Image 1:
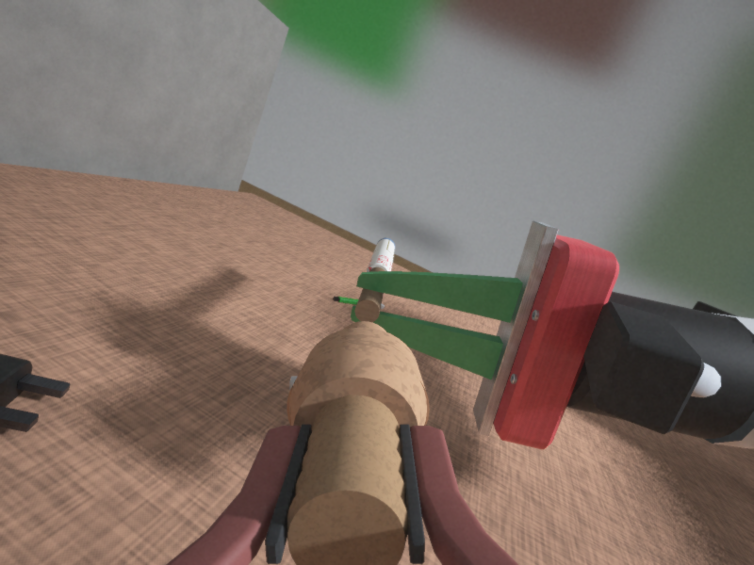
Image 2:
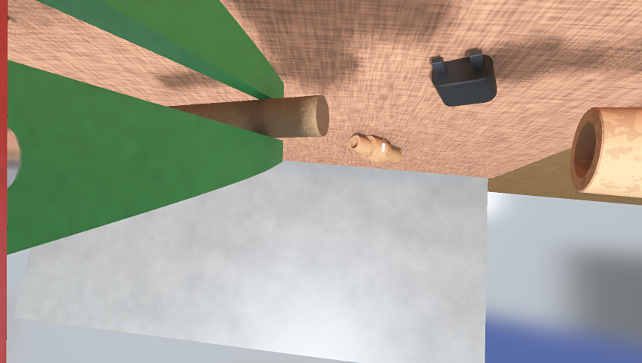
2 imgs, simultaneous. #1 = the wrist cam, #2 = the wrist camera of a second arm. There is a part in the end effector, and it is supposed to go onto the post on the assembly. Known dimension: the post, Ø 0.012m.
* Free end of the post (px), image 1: (367, 311)
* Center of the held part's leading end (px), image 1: (363, 348)
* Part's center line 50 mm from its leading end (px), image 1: (355, 441)
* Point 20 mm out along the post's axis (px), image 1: (362, 327)
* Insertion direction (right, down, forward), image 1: [0.07, -0.27, 0.96]
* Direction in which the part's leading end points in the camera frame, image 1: [0.00, -0.21, 0.98]
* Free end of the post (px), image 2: (322, 116)
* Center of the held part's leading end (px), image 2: (584, 150)
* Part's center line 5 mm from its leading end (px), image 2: (612, 151)
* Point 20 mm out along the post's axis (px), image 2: (392, 112)
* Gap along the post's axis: 0.0625 m
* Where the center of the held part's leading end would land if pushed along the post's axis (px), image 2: (319, 152)
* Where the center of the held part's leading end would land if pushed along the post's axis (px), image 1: (377, 291)

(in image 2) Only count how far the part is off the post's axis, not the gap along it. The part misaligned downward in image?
Yes

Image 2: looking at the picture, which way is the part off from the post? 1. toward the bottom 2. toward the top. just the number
1

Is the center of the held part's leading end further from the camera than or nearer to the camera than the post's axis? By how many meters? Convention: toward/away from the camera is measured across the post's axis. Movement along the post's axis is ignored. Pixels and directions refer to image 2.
Nearer, 0.0044 m

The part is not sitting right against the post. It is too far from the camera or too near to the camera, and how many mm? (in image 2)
Too near to the camera, by 4.4 mm.

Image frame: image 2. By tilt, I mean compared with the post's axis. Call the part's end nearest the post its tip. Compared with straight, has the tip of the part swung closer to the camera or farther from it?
farther

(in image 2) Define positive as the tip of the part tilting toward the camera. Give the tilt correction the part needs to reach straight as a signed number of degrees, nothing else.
4

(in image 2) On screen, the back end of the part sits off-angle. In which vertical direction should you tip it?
Up

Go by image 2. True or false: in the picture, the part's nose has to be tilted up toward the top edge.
False

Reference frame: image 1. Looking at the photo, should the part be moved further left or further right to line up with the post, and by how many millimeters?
Further left, 2.3 mm

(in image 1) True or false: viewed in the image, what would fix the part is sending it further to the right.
False
